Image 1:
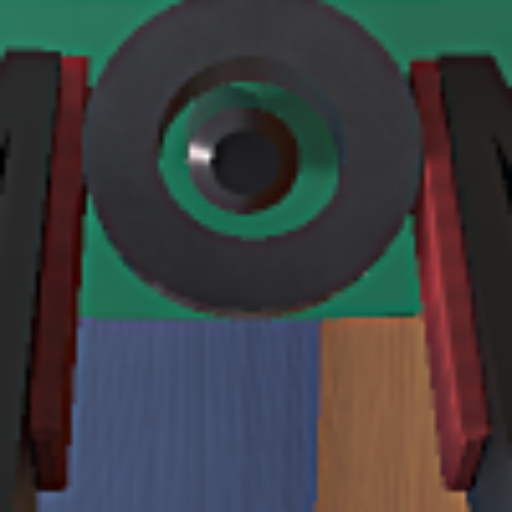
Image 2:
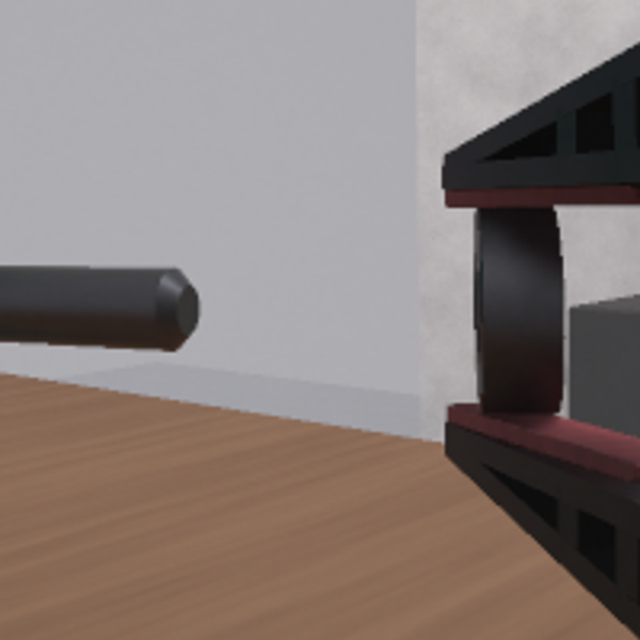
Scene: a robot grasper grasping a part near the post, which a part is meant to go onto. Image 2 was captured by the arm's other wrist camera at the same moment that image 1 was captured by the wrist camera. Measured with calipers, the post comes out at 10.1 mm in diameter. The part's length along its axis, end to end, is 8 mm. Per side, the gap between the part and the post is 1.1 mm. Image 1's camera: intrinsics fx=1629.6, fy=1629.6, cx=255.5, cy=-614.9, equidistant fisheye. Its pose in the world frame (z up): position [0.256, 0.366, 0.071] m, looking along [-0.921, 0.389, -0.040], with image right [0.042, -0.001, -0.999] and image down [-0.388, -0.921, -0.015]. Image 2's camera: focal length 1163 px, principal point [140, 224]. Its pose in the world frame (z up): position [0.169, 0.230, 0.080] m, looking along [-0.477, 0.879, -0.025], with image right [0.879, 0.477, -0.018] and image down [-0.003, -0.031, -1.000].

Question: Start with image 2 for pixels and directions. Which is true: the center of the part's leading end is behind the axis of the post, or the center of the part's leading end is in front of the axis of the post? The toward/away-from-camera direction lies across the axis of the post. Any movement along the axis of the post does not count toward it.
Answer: behind

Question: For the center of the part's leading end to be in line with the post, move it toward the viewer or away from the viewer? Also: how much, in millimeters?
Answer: 2 mm toward

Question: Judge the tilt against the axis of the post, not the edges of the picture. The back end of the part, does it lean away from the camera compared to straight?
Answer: Yes
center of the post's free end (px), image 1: [245, 162]
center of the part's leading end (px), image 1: [249, 166]
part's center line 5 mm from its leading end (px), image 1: [251, 153]
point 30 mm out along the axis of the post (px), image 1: [260, 195]
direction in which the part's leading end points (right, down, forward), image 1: [-0.03, 0.60, 0.80]
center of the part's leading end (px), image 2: [476, 309]
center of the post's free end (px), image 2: [189, 310]
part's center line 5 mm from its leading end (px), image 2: [525, 309]
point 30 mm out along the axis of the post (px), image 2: [440, 319]
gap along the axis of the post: 33 mm
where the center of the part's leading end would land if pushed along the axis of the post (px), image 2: [197, 300]
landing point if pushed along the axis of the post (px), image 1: [234, 135]

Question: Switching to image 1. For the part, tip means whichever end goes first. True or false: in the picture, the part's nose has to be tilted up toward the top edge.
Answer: True

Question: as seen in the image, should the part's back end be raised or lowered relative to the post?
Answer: it should be lowered.
